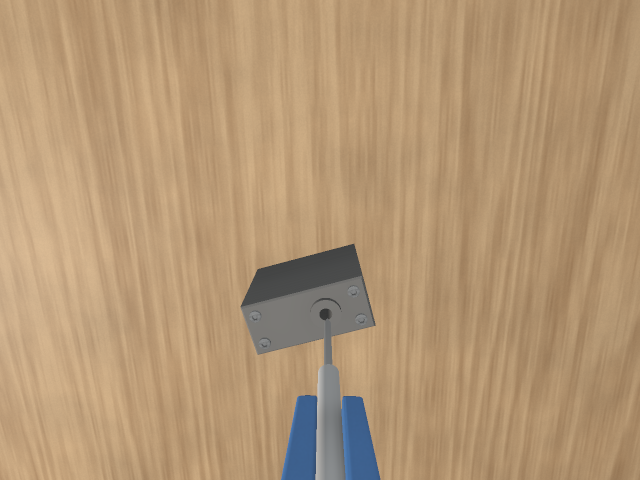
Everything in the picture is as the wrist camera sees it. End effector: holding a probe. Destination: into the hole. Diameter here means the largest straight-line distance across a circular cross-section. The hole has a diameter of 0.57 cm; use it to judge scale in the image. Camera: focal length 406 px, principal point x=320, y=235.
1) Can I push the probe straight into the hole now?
Yes. It's lined up and straight, so guide it straight in.

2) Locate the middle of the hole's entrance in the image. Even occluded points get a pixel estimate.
x=325, y=314

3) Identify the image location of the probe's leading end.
x=327, y=318

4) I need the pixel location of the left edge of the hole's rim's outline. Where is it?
x=319, y=314

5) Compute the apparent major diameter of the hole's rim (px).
13

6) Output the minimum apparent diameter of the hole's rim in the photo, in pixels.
12

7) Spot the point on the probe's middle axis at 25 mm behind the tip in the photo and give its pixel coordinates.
x=328, y=350

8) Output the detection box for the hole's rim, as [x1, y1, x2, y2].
[319, 308, 332, 320]

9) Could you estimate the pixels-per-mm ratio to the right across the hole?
2.3

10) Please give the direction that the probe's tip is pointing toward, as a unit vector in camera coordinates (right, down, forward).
[0.01, -0.26, 0.96]

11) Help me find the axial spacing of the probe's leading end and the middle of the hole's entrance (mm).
4.1

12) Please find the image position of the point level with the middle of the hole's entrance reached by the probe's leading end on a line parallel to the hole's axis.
x=327, y=314
